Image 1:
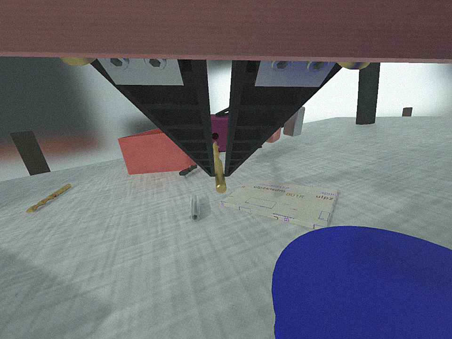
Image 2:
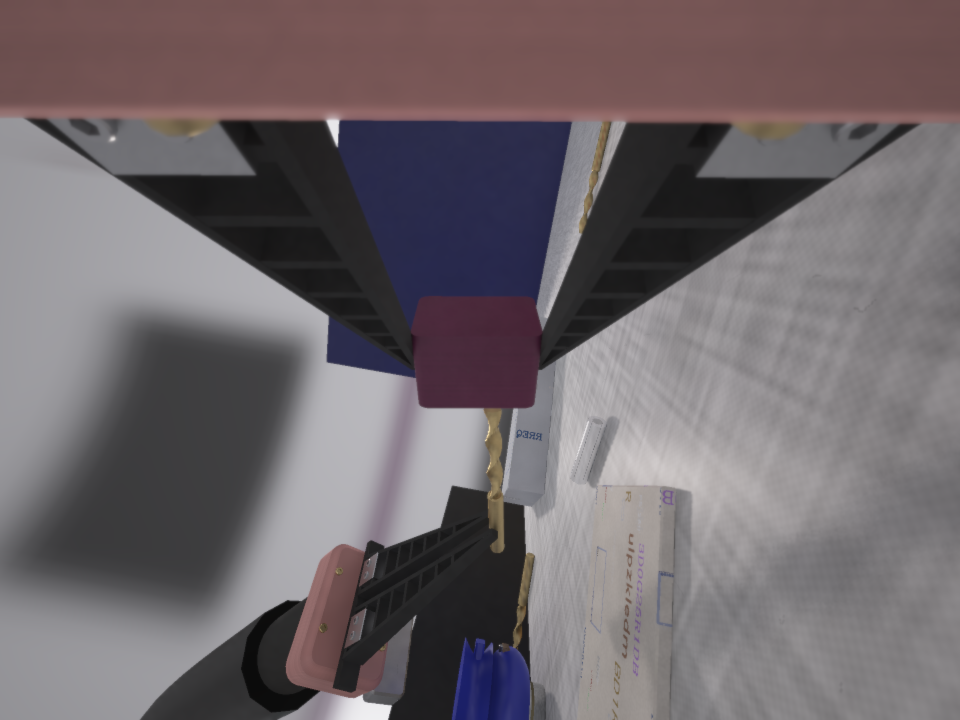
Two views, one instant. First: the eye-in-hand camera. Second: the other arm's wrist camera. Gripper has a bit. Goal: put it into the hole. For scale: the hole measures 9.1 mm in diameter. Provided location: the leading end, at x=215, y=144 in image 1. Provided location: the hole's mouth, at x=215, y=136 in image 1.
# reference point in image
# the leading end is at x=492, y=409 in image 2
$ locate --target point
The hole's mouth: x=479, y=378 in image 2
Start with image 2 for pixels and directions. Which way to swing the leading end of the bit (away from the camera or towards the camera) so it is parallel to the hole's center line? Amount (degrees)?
towards, 3 deg

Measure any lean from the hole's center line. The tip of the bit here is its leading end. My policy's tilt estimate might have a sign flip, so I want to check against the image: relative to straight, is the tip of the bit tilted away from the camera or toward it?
The tip is tilted away from the camera.

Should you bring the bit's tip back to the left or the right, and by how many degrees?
The right, 3°

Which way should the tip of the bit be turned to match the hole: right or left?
Right
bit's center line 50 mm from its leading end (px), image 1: x=217, y=162
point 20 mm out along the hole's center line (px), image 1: x=214, y=140
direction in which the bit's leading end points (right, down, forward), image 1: [-0.09, -0.46, 0.89]
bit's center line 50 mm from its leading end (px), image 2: x=495, y=489
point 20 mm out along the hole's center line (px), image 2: x=479, y=415
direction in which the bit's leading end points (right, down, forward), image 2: [-0.04, -0.85, -0.52]
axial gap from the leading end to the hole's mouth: 16.2 mm
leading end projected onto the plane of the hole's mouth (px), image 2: x=493, y=379
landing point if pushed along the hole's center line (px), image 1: x=215, y=140

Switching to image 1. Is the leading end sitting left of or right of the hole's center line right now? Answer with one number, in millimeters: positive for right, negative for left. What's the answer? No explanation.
0.7
